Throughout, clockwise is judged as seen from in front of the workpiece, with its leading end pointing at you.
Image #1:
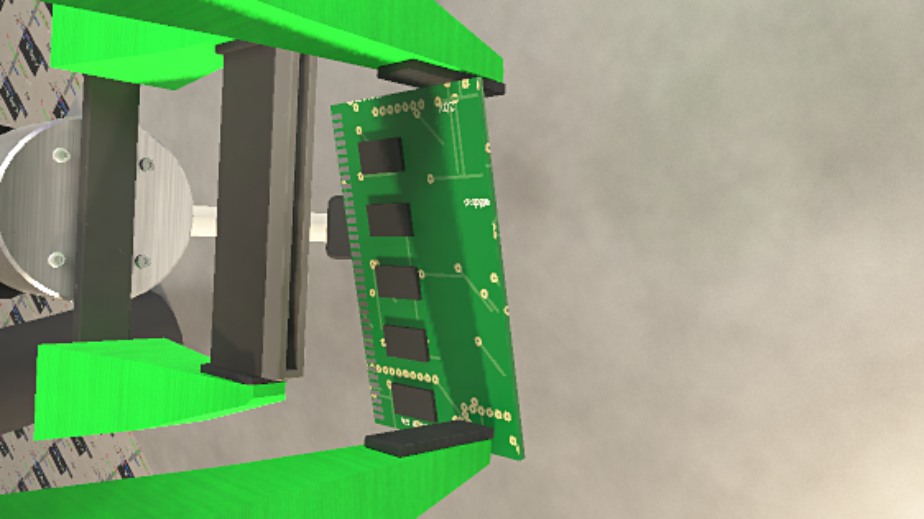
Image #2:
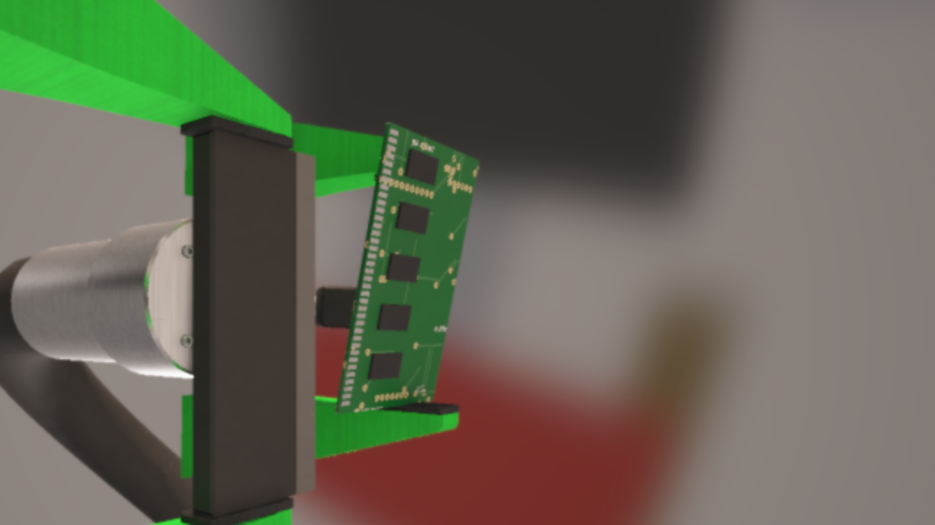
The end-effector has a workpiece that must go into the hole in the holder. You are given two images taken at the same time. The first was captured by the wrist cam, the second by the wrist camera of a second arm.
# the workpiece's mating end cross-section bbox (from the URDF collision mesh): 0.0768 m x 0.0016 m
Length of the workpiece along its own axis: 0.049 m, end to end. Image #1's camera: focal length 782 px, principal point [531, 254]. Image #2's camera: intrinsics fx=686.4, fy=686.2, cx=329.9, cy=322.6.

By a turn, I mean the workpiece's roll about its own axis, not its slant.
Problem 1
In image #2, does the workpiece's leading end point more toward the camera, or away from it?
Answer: Toward
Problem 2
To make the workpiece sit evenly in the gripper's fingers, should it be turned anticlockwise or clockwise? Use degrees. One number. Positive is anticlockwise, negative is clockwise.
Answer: 12
